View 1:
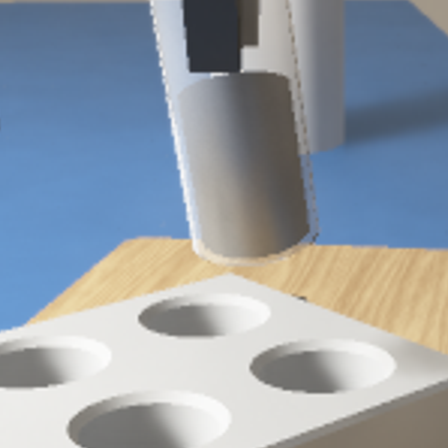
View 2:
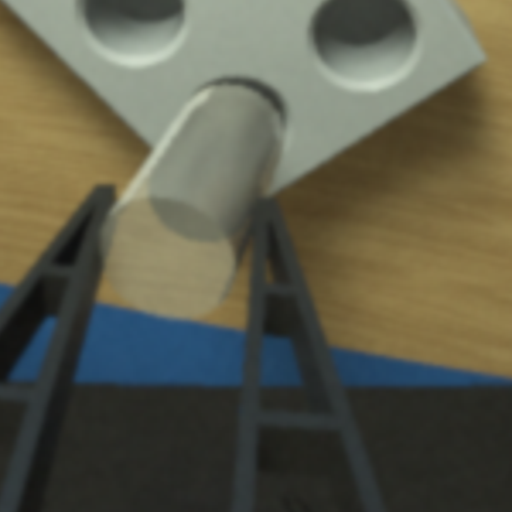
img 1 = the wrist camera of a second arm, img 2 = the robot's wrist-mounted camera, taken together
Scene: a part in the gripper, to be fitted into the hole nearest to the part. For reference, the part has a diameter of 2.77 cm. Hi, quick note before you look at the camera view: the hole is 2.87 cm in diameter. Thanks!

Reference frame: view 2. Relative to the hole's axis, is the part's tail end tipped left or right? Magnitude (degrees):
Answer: 9° left
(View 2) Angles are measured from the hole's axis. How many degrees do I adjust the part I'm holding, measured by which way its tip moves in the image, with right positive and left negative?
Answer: -9°
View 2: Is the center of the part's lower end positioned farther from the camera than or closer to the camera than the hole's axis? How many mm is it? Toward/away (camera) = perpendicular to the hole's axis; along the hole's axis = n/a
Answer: 13.9 mm closer
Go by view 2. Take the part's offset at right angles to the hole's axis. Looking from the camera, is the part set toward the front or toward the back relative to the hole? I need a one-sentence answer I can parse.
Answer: It is set toward the front.
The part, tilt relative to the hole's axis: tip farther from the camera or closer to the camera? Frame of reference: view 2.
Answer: farther
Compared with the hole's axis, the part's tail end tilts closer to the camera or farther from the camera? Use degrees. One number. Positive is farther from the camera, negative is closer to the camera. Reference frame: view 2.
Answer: -5
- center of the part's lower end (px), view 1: (257, 240)
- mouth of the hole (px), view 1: (322, 364)
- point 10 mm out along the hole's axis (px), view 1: (322, 322)
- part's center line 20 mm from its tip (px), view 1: (244, 155)
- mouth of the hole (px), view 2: (238, 125)
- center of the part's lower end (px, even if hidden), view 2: (232, 133)
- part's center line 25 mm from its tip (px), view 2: (209, 176)
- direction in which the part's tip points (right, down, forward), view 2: [0.20, -0.53, 0.82]
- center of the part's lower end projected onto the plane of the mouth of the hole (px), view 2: (239, 83)
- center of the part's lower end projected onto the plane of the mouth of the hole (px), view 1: (260, 365)
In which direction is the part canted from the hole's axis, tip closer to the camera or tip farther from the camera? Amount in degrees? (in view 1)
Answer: 8° farther
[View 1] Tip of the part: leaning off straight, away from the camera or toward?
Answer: Away
